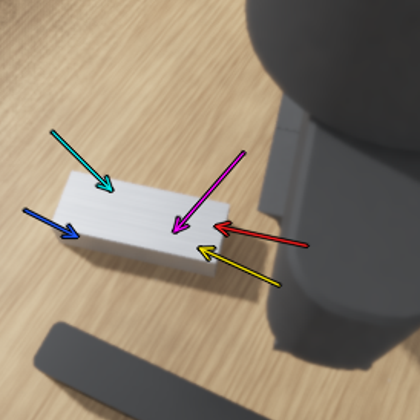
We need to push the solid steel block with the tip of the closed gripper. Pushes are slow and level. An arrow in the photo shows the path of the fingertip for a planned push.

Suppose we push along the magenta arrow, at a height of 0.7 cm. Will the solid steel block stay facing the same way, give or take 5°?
No.
